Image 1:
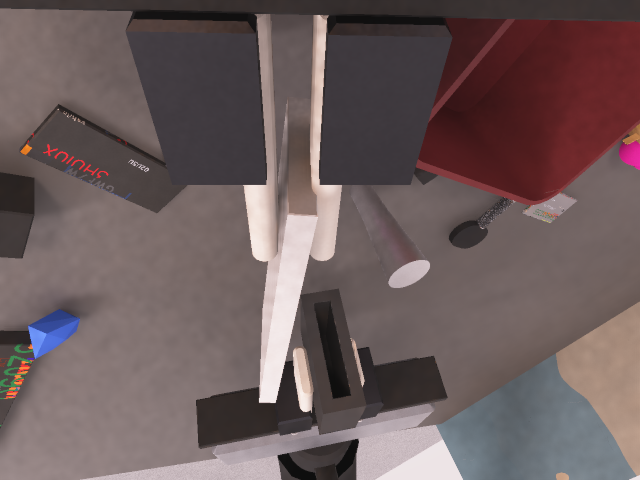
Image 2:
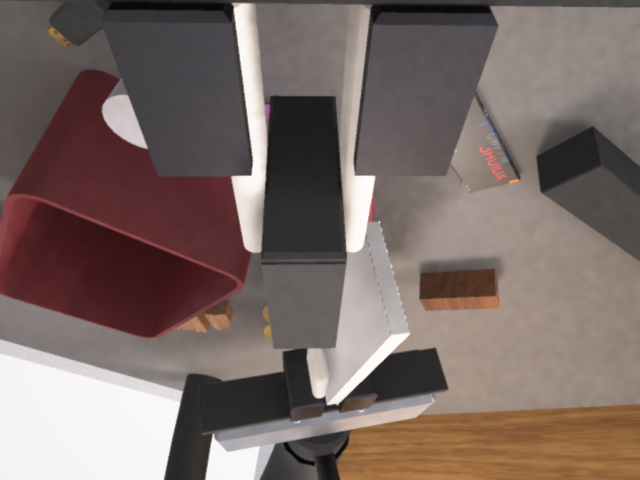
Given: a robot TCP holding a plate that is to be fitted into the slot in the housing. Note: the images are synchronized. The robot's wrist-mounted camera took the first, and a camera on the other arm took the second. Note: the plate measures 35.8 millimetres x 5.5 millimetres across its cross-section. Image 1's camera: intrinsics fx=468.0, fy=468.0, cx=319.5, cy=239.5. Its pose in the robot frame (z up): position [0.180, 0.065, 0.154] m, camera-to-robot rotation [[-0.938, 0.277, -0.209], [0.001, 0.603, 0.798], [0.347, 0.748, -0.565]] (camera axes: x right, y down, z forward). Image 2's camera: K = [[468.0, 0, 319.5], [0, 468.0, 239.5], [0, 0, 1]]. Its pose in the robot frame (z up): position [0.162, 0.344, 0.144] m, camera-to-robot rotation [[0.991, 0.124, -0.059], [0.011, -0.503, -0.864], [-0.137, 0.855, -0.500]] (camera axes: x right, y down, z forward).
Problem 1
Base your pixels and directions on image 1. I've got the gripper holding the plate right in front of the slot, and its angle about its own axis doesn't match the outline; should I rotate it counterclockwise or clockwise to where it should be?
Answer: Rotate it 9.2° counterclockwise.
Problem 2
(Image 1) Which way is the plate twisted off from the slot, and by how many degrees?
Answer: Clockwise, 9.2°
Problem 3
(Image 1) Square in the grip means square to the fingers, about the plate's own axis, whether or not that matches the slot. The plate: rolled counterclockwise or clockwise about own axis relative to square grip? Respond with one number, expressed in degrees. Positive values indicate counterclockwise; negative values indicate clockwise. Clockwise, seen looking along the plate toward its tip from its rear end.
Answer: 0.2
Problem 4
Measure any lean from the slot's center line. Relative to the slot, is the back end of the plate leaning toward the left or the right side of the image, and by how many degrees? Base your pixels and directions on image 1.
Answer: Toward the right side, 7.2 degrees
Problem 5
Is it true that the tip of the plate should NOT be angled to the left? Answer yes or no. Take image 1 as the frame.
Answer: yes
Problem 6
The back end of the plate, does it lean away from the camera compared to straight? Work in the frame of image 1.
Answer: Yes
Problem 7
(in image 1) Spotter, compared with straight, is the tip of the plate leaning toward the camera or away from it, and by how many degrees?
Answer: Toward the camera, 6.9°
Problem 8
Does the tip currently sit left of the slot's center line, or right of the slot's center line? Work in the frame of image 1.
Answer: left
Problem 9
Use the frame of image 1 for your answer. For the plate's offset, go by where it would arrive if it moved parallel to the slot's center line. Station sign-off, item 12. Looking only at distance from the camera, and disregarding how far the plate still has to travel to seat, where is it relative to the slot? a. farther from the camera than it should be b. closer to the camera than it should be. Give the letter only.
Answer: b
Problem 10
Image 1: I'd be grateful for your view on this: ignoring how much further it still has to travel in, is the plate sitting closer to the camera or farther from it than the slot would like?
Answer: closer
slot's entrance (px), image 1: (331, 346)
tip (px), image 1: (268, 353)
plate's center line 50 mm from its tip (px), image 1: (281, 274)
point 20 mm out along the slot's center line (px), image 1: (334, 326)
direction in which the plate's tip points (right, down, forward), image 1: [-0.15, 0.62, 0.77]
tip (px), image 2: (384, 274)
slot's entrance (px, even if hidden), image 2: (304, 270)
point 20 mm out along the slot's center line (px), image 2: (304, 304)
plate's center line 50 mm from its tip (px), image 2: (346, 331)
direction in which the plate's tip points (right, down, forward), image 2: [0.17, -0.50, -0.85]
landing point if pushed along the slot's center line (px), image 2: (386, 267)
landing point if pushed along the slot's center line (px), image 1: (269, 356)
